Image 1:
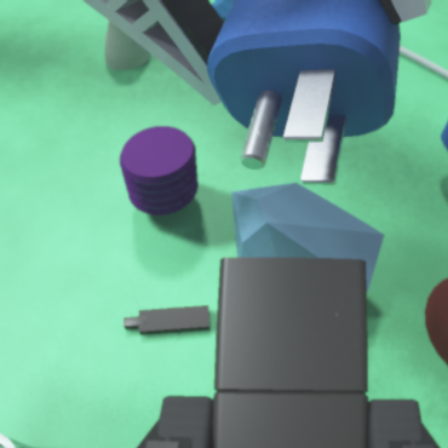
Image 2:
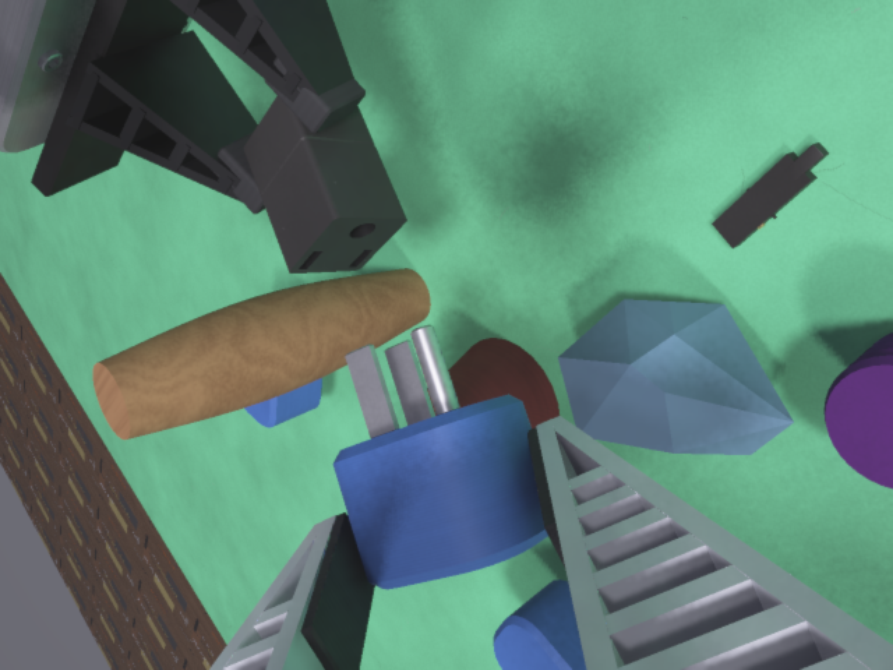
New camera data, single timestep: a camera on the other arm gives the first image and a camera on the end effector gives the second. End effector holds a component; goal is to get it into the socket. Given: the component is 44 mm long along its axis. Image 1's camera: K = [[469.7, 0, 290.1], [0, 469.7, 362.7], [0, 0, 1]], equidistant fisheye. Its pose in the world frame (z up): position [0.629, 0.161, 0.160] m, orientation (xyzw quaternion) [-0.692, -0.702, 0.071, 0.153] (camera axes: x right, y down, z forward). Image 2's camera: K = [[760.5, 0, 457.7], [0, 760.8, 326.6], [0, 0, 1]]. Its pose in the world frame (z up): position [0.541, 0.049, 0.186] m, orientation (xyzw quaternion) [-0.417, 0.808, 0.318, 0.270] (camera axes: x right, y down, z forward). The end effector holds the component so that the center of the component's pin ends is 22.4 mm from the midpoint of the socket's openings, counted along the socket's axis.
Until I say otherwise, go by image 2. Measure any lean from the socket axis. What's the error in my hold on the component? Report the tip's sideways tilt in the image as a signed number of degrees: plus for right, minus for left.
4°
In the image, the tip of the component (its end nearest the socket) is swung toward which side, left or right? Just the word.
right
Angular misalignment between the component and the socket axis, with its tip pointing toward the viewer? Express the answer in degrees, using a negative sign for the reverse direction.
9
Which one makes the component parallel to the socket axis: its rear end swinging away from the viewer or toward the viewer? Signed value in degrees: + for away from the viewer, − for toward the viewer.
-9
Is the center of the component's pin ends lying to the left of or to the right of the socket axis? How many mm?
2.4 mm right
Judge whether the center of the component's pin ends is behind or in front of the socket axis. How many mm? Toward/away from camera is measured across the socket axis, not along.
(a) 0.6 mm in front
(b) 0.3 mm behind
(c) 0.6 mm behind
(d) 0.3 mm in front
a
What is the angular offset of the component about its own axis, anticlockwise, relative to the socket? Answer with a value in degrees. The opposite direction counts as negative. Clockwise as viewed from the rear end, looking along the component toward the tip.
-14
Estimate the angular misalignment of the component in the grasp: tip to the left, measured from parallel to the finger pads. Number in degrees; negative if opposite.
-6
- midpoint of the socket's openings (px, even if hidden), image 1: (292, 278)
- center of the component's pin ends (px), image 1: (282, 163)
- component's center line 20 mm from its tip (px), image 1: (301, 86)
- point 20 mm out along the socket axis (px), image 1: (294, 170)
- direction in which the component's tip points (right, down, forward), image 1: [-0.18, 0.97, -0.19]
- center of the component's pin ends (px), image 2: (398, 338)
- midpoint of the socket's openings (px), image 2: (348, 246)
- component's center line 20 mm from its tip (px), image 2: (429, 435)
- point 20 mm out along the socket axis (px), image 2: (382, 332)
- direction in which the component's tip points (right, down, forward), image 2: [-0.31, -0.94, 0.13]
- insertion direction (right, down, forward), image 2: [-0.38, -0.88, 0.28]
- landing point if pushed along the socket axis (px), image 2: (358, 241)
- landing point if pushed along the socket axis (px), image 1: (279, 281)
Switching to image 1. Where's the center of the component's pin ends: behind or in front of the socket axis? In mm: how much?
1.4 mm behind
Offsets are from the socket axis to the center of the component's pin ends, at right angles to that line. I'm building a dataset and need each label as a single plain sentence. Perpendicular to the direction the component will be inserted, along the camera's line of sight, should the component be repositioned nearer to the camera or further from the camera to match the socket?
It should be repositioned nearer to the camera.
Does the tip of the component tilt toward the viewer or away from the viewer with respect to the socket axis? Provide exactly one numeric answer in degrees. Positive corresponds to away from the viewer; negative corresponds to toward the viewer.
-2
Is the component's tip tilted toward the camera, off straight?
Yes.
